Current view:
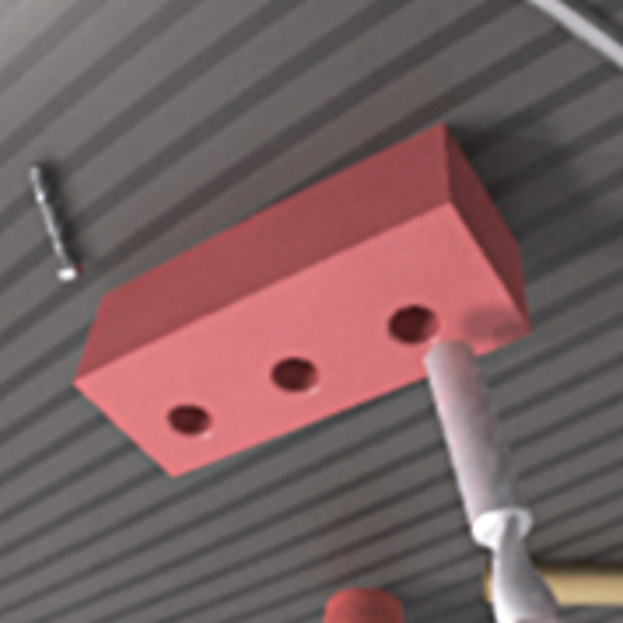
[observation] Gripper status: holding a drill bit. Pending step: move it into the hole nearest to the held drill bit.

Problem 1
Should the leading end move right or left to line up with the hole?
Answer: left
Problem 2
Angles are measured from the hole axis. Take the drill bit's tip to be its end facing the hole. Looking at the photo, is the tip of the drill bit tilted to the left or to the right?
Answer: To the left.
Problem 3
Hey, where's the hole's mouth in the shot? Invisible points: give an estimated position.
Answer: x=414, y=326
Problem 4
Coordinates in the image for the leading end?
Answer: x=448, y=355
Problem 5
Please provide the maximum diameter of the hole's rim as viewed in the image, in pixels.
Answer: 52 px
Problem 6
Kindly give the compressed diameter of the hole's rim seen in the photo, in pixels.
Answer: 39 px
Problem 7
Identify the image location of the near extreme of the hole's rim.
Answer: x=413, y=306
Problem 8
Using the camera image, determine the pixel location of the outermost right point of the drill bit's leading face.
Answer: x=468, y=351
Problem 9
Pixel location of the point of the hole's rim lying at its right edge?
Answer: x=440, y=325
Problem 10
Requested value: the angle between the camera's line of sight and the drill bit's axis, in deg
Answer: 44 degrees
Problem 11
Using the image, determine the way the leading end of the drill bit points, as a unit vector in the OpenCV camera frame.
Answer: [-0.14, -0.68, 0.72]
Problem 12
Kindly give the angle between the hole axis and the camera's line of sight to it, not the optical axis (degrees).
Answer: 41 degrees
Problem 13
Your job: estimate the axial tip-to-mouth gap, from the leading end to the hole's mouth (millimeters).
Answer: 6.6 mm
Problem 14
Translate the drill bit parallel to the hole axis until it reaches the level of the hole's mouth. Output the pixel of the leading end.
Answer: x=447, y=327
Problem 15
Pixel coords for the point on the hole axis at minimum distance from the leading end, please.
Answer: x=415, y=354
